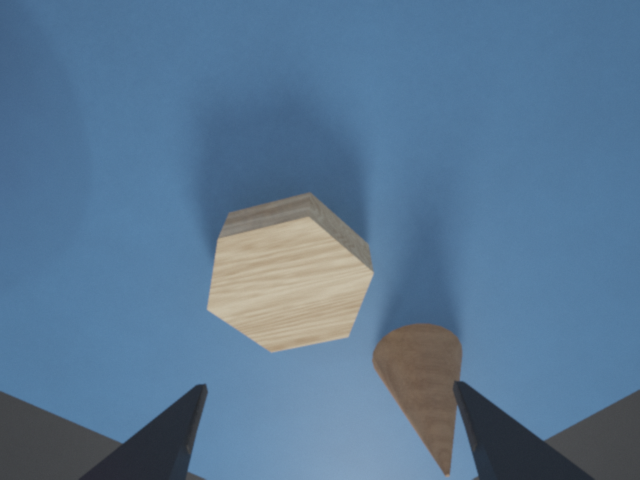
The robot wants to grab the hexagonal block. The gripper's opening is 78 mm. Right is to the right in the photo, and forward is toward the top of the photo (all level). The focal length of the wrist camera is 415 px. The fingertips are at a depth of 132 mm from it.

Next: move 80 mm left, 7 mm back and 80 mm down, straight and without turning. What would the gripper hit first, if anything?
The hexagonal block

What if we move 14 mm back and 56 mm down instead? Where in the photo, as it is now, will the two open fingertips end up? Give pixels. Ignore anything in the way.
(241, 307) and (414, 304)

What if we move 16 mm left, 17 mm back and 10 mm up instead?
(158, 447) and (403, 445)

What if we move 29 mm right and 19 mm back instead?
(300, 426) and (530, 423)

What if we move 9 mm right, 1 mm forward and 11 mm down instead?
(240, 359) and (471, 356)

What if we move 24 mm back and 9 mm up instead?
(210, 459) and (448, 457)

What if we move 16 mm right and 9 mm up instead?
(253, 412) and (515, 409)

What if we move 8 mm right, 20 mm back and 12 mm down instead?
(245, 398) and (458, 396)

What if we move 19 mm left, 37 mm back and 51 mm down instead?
(204, 351) and (370, 349)
